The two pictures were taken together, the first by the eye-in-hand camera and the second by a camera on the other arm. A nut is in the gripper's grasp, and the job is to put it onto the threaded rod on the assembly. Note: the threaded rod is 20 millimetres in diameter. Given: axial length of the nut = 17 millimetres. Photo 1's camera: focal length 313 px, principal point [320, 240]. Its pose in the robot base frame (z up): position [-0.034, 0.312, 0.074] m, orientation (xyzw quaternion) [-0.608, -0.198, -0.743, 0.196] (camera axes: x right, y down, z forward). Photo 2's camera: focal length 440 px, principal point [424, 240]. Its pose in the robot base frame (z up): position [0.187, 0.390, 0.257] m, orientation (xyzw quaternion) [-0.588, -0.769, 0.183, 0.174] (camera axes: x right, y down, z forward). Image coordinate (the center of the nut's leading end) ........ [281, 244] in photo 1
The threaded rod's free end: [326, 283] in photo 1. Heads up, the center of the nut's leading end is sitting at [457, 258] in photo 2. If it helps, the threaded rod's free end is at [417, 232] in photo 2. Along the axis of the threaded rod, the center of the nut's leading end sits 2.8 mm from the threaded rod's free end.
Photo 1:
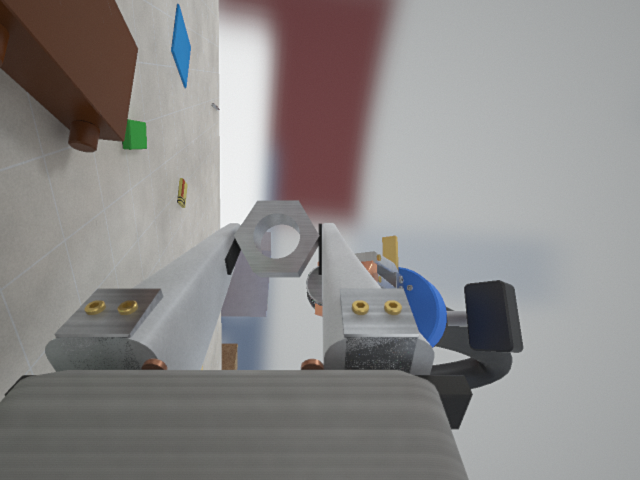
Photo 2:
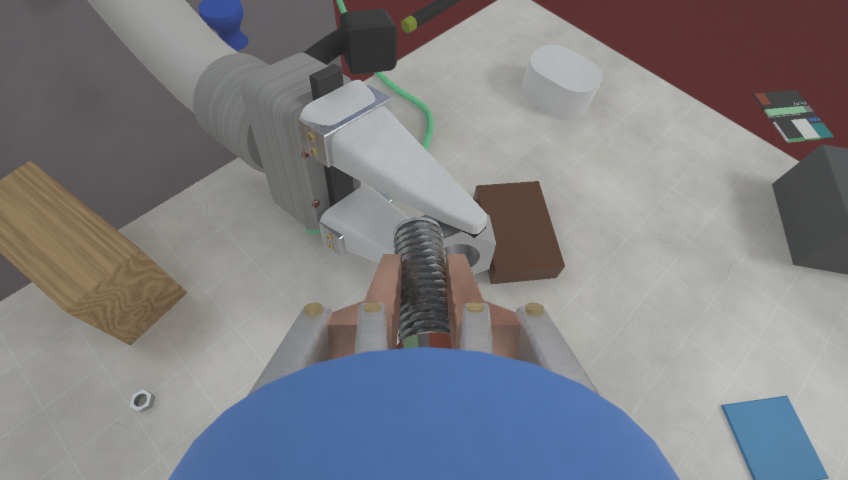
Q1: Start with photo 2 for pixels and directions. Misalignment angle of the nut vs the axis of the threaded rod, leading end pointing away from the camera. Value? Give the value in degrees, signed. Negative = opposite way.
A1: 0
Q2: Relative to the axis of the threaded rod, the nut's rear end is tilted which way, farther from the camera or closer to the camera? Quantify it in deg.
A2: 0°
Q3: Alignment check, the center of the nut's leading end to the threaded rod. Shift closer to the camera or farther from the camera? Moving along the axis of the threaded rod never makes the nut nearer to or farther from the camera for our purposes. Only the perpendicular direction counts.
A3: Closer
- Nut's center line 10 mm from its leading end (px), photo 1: [278, 239]
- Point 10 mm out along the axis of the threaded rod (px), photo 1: [326, 281]
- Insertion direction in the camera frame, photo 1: [0.00, 0.24, 0.97]
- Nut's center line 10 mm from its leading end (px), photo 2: [454, 241]
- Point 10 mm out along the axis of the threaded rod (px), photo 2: [416, 214]
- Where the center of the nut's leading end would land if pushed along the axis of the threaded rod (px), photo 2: [458, 263]
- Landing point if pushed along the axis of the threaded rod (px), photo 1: [282, 245]
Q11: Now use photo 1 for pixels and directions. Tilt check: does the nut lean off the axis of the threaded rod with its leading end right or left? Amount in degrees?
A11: 0°
